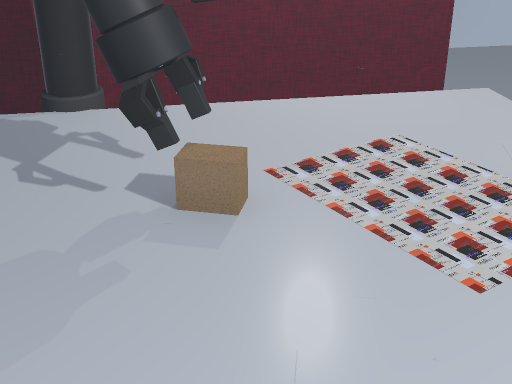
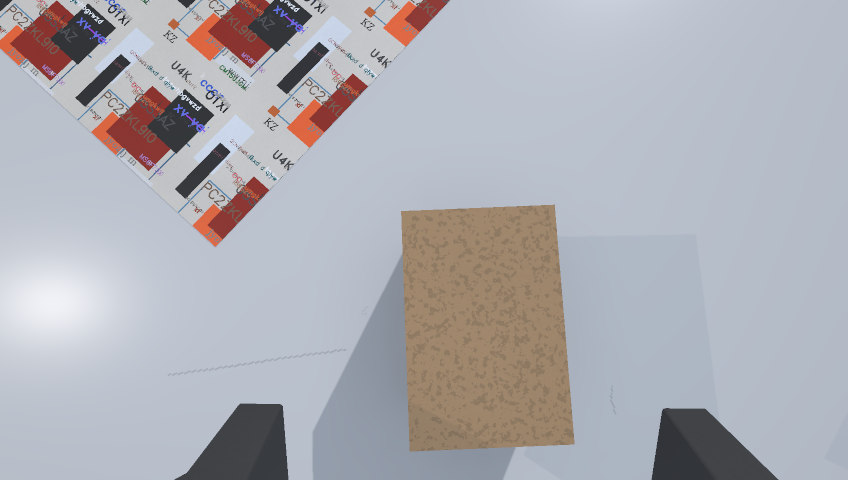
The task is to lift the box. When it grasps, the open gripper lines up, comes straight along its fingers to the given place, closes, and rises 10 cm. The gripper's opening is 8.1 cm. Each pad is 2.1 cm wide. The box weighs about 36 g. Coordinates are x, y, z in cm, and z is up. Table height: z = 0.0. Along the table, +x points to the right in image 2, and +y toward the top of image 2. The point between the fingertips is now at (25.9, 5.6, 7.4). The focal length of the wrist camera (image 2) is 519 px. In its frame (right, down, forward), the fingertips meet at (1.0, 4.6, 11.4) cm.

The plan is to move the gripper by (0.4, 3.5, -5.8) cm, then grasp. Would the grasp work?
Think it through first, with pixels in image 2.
Open fingertips: (347, 298) and (585, 300)
Their height above the table: 1.6 cm
Way in: clear.
The fingers overlap it by 4.8 cm from their tips.
Width at the pads: 4.5 cm
Once gripped, the pads press on it about 10° from head-on.
Weight: about 36 g
Center of mass: (475, 323)
The pads can hold that.
Answer: Yes.

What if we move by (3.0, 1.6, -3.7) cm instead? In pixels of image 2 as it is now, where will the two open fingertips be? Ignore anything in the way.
(422, 360) and (697, 363)

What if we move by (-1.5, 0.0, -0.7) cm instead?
(229, 439) and (578, 443)

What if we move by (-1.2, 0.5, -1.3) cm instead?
(253, 410) and (582, 414)
